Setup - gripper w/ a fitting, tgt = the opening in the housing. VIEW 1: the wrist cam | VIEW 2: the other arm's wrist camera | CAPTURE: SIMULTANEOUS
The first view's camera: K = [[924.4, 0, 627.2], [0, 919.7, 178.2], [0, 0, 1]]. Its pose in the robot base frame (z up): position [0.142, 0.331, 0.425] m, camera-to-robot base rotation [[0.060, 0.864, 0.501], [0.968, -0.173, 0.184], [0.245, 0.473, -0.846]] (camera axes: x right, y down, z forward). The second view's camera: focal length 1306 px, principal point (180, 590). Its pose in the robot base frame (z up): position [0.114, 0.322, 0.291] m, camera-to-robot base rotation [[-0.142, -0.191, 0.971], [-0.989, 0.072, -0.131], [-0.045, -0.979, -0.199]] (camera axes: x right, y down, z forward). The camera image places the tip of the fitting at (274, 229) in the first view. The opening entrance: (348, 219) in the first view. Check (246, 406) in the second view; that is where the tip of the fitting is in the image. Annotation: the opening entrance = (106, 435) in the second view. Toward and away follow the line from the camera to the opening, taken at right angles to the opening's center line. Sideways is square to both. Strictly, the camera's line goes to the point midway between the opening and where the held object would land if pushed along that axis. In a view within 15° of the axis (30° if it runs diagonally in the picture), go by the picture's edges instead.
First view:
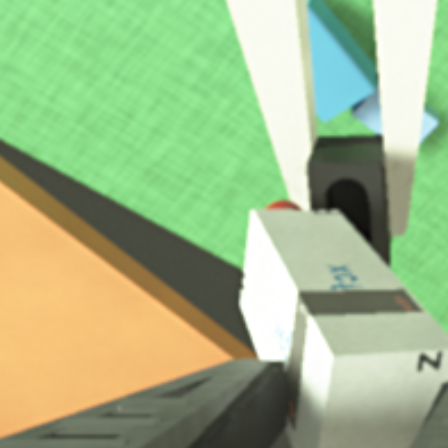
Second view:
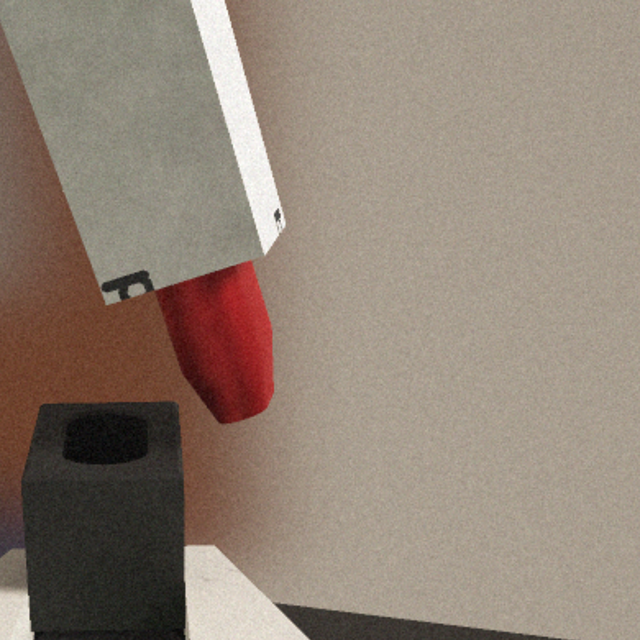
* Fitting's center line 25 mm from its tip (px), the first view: (309, 289)
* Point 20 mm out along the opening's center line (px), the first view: (340, 258)
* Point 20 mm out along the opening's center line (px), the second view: (97, 189)
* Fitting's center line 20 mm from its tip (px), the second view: (170, 168)
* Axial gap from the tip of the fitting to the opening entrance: 2 mm
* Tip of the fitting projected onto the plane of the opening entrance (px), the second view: (246, 431)
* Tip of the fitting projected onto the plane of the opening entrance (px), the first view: (275, 225)
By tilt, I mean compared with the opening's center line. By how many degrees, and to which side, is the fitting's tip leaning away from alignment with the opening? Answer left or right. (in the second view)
18 degrees, right
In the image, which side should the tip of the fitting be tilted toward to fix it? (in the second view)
Left
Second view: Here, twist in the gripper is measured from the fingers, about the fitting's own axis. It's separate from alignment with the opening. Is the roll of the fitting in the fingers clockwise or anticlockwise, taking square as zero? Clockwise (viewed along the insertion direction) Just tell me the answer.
Clockwise
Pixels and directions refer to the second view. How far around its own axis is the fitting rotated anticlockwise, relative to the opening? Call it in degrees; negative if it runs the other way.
-11
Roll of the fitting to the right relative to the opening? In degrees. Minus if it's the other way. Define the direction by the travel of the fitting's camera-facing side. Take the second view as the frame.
-11
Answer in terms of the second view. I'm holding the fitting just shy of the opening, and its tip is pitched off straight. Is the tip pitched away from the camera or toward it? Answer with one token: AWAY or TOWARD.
TOWARD
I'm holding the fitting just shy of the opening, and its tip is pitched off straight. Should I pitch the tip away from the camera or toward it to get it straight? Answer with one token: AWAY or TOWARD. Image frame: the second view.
AWAY
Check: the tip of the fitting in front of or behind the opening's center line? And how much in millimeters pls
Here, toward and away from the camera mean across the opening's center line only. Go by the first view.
4 mm behind
